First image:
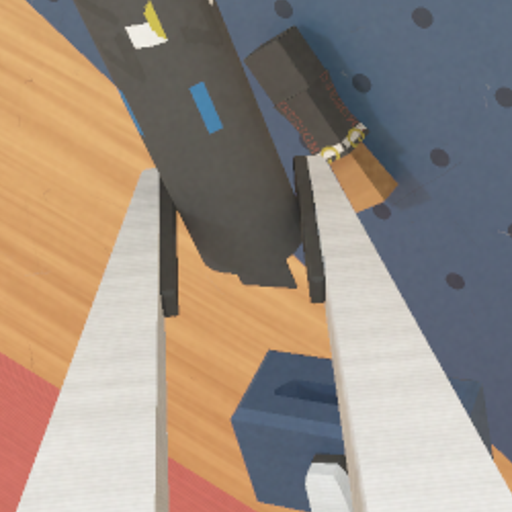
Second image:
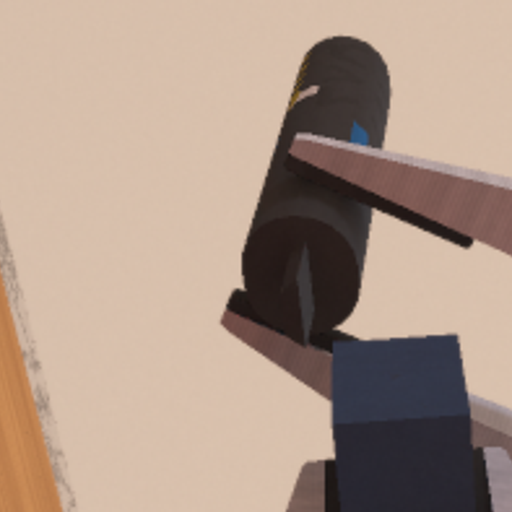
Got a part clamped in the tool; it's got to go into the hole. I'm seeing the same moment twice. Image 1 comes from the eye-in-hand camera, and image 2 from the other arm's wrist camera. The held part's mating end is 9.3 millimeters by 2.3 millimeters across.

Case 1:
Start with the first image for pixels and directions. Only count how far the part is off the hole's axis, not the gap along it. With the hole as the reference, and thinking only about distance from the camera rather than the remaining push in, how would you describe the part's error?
Further from the camera than the target
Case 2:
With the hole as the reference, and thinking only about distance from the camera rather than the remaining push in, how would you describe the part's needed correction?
Closer to the camera
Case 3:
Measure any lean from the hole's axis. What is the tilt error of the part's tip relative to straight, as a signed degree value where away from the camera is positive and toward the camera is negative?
+2.3°
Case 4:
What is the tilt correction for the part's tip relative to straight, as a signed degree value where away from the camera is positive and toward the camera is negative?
-2.3°
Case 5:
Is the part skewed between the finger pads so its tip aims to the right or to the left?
Right
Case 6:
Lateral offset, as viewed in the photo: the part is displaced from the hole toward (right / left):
Left
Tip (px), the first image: (272, 281)
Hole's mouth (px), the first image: (310, 391)
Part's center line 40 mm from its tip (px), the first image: (174, 65)
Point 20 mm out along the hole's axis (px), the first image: (281, 285)
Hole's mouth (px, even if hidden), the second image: (407, 412)
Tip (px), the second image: (292, 314)
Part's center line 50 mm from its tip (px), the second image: (332, 140)
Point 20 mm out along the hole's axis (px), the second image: (400, 335)
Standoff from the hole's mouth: 8 mm
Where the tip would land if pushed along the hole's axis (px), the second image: (290, 346)
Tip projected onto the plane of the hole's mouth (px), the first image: (283, 321)
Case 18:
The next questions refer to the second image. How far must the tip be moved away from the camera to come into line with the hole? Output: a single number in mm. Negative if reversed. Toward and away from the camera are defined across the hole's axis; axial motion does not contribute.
8
